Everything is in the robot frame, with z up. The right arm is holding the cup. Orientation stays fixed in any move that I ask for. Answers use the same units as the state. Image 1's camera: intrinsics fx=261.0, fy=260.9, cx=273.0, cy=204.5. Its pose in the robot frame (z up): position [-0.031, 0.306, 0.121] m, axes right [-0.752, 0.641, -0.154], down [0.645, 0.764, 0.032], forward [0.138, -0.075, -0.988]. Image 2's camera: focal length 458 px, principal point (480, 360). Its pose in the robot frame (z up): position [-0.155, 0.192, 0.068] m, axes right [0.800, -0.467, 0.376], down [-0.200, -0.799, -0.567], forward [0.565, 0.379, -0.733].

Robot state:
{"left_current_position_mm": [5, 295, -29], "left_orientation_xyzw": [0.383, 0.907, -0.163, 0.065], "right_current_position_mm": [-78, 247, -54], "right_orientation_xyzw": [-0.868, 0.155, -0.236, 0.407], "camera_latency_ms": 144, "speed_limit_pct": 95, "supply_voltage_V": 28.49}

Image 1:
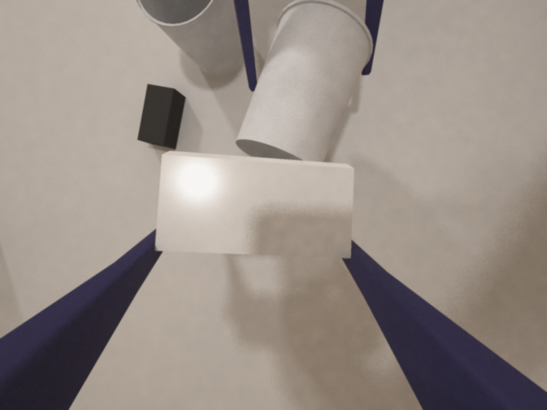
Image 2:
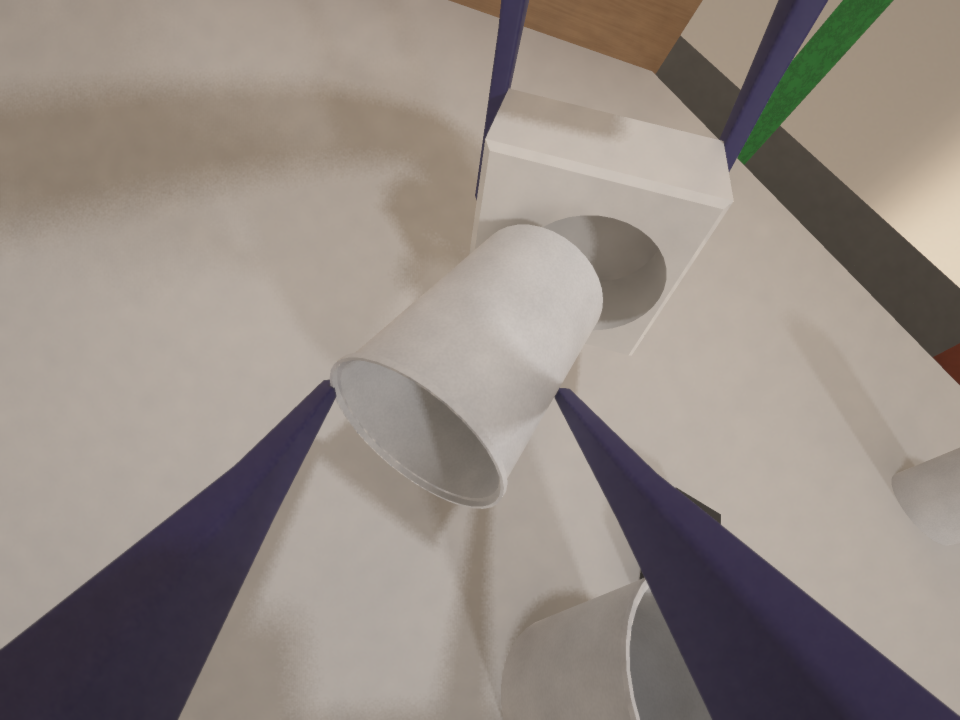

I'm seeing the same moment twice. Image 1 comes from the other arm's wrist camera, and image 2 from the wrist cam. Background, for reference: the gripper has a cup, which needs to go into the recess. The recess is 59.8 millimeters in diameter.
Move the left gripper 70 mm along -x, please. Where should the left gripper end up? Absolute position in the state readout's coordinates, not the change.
[-65, 295, -29]
